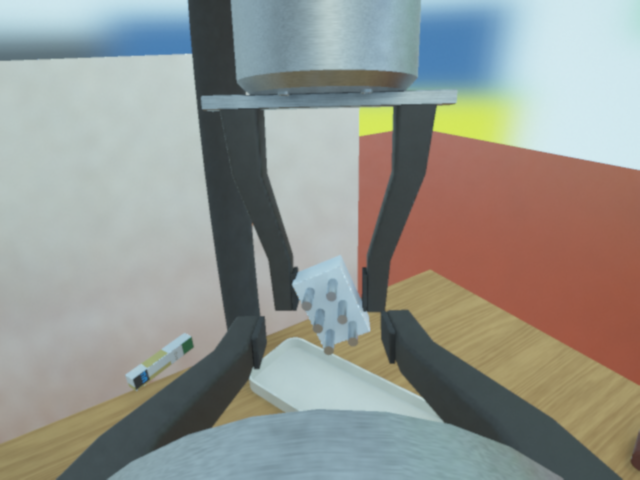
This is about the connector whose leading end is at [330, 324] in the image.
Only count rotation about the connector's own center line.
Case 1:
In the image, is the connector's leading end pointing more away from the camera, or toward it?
Toward

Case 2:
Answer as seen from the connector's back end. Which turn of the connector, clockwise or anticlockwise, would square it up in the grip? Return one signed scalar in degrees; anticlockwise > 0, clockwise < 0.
23
